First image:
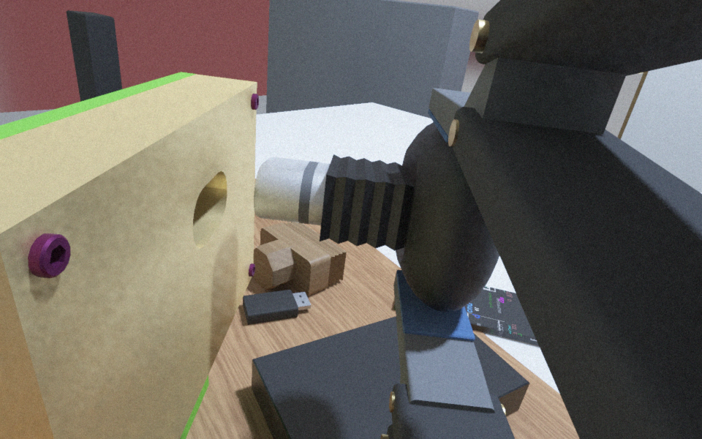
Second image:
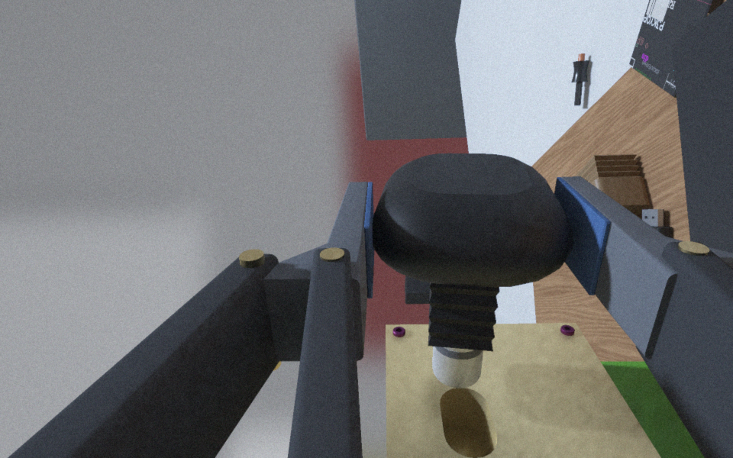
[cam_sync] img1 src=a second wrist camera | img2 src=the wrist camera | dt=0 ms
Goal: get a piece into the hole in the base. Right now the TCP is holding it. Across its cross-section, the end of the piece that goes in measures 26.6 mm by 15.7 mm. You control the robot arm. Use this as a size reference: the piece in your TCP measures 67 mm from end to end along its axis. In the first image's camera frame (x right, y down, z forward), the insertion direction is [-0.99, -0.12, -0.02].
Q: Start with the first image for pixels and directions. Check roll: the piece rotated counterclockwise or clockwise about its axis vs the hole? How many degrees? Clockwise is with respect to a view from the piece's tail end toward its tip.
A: clockwise, 8 degrees

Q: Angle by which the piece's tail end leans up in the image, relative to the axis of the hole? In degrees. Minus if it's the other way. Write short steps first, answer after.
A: Tip at (263, 185)
50 mm back along its center line: (430, 206)
If it were straight, that would be at (430, 206)
The difference has a component of 0.0 px down in the image
At about 3.34 px/mm, that's 0.0 / 3.34 = 0.0 mm
Its tail end leans asin(0.0 / 50) = 0° that way
Answer: 0

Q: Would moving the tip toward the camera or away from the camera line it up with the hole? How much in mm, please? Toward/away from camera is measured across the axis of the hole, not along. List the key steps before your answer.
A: The first image: tip at (263, 185), hole at (211, 208)
The second image: tip at (456, 359), hole at (467, 419)
Let g be the gap along the axis, d the offset away from the first image's camera, and s the offset downward in the first image
s ≈ -8.0 mm
In the first image it looks 13.8 mm out along the axis: 0.96 g + 0.3 d + 0.01 s = 13.8
In the second image it looks 18.0 mm out along the axis: 0.66 g + 0.74 d - 0.14 s = 18.0
Solving: g = 10.2 mm, d = 13.7 mm
Answer: toward, 13.7 mm

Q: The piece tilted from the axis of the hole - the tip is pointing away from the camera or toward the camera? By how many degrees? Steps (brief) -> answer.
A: Tip at (263, 185)
50 mm back along its center line: (430, 206)
If it were straight, that would be at (430, 206)
The difference has a component of 0.0 px away from the camera
At about 0.69 px/mm, that's 0.0 / 0.69 = 0.0 mm
Its tail end leans asin(0.0 / 50) = 0° that way
Answer: 0 degrees

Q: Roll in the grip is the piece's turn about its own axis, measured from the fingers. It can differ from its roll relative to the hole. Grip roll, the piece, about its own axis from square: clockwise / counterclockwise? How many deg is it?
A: clockwise, 8 degrees
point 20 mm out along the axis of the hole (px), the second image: (471, 371)
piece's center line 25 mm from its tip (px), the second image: (460, 298)
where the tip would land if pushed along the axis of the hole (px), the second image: (454, 382)
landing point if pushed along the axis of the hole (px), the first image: (229, 181)

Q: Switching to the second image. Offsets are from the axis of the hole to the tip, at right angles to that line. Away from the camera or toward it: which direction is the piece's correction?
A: Toward the camera.

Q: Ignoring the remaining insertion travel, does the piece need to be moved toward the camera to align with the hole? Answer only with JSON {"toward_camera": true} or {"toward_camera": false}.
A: {"toward_camera": true}
